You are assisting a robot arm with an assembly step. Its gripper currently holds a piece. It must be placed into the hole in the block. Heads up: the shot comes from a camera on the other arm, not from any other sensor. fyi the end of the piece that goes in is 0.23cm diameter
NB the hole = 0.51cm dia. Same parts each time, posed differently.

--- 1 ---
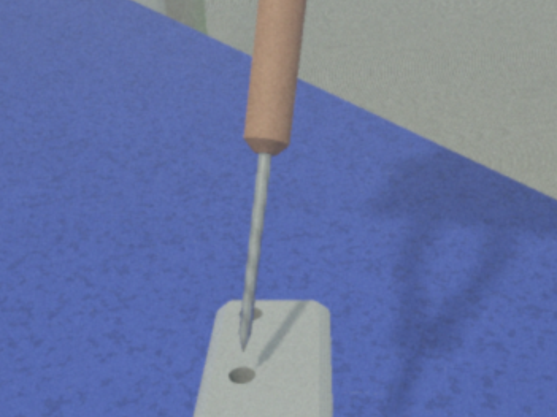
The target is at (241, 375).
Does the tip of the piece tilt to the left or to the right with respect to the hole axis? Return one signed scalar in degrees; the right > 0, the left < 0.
-11
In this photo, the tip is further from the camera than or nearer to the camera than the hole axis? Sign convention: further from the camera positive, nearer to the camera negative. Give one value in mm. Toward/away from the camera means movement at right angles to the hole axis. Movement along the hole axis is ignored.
-1.8
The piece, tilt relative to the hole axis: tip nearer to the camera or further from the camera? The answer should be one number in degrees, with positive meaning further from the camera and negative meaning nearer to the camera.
-27
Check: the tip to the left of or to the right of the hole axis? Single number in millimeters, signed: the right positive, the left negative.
0.6
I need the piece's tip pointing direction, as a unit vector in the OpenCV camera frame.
[-0.13, 0.98, 0.15]

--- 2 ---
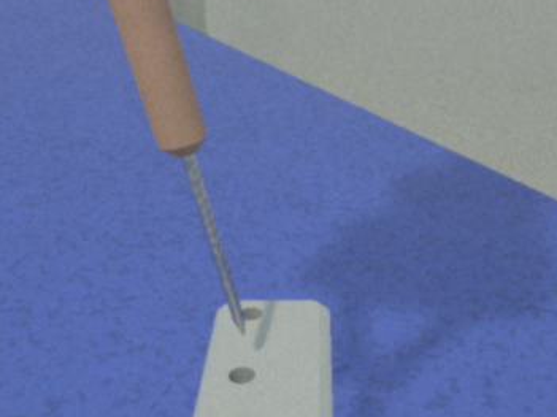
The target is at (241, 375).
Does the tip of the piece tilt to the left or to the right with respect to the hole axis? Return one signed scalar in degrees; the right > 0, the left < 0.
11
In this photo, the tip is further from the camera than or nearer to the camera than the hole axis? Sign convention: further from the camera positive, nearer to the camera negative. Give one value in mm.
3.5
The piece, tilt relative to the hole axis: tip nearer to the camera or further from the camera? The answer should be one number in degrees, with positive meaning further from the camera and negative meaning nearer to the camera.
-4
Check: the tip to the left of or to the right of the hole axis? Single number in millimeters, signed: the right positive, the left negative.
1.0
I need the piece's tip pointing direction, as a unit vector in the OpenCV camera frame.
[0.20, 0.81, 0.55]

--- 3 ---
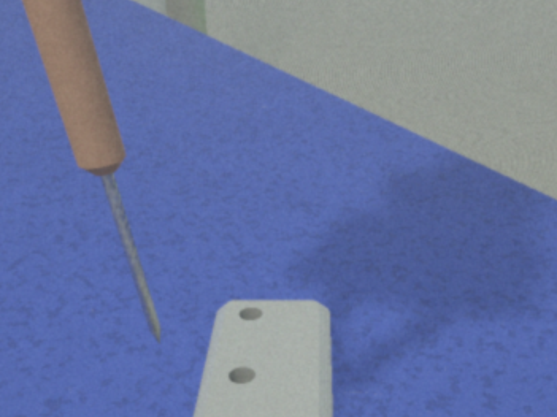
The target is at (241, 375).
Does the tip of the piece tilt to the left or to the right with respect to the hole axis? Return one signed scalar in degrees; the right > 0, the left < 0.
6
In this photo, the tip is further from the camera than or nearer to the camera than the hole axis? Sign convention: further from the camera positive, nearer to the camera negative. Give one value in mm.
11.1
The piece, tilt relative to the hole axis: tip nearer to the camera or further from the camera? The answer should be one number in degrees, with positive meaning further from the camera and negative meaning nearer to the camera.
-3
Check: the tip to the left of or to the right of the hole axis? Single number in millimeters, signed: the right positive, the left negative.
-14.6
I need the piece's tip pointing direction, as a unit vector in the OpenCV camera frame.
[0.12, 0.81, 0.57]
